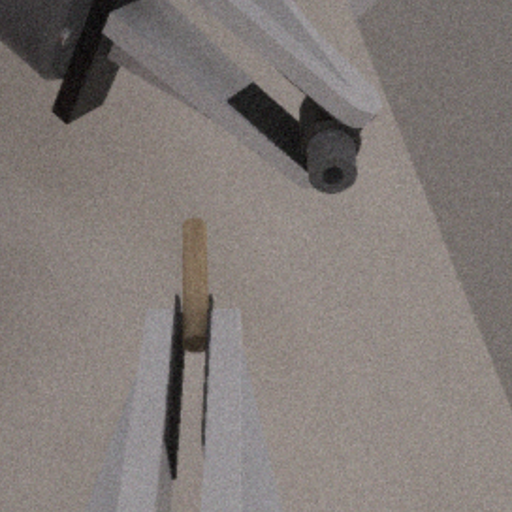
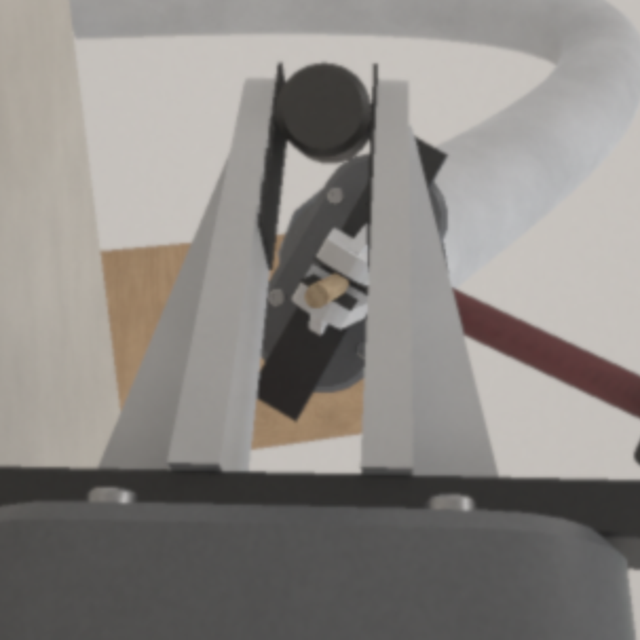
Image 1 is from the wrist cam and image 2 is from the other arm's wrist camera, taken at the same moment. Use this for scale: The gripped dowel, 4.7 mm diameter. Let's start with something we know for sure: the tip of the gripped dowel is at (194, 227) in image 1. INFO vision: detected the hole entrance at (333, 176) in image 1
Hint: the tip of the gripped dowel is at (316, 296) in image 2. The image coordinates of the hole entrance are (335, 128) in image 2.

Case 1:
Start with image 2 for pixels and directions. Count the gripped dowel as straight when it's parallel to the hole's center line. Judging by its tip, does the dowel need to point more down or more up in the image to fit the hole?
up
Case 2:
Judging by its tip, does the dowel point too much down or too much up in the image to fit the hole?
down
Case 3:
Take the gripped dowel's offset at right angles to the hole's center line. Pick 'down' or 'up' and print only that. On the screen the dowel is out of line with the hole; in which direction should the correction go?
up
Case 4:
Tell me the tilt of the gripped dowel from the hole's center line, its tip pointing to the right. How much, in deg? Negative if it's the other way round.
-4
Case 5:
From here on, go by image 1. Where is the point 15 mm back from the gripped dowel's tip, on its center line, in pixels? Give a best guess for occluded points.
(195, 282)
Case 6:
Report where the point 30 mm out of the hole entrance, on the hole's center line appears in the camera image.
(340, 277)
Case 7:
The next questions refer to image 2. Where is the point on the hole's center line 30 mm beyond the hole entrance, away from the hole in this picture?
(346, 145)
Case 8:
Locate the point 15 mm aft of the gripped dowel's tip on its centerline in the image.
(328, 289)
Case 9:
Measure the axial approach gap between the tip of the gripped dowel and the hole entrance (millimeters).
26.0
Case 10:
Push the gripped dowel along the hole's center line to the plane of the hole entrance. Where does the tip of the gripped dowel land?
(301, 307)
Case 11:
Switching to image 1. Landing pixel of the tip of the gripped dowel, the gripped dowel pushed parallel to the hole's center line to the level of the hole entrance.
(200, 139)
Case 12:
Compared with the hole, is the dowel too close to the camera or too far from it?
Too close
